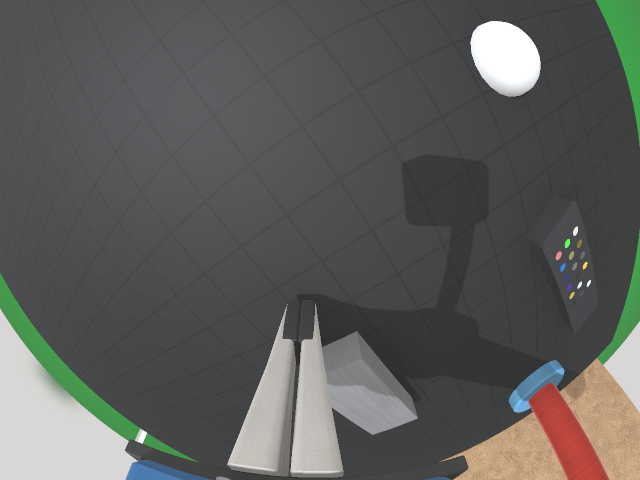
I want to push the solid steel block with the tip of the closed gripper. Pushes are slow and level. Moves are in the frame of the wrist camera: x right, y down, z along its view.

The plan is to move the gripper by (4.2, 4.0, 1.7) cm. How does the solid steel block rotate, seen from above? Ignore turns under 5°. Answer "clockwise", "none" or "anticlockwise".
clockwise

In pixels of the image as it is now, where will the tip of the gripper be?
(365, 359)

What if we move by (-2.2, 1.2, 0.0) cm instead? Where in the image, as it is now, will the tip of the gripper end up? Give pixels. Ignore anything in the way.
(266, 331)
